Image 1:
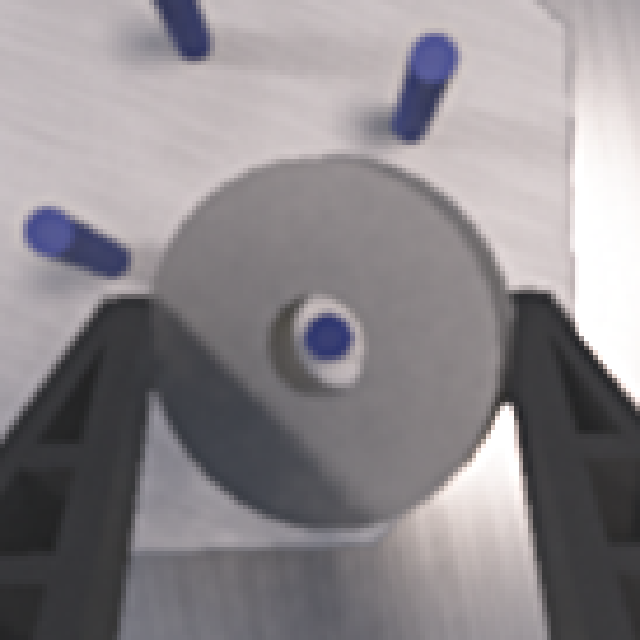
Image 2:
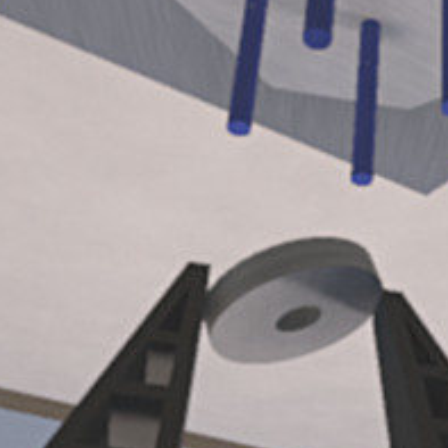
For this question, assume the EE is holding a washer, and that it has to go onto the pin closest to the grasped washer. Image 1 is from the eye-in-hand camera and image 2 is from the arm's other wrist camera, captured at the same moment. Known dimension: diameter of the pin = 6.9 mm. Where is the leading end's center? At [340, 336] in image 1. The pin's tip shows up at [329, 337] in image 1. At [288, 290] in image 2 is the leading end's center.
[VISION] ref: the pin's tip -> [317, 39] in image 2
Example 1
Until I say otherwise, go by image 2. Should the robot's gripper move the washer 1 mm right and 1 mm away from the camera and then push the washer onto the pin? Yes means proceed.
No. Tilt the washer's back end 22 degrees left and 7 degrees away from the camera, pivoting on its leading end. Then make that move, and slide it straight on.
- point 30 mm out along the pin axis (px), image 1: [329, 333]
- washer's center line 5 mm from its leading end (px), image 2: [296, 312]
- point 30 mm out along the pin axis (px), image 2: [306, 148]
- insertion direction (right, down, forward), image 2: [0.08, -0.91, 0.40]
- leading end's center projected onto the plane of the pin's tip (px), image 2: [313, 36]
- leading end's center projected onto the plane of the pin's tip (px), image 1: [336, 342]
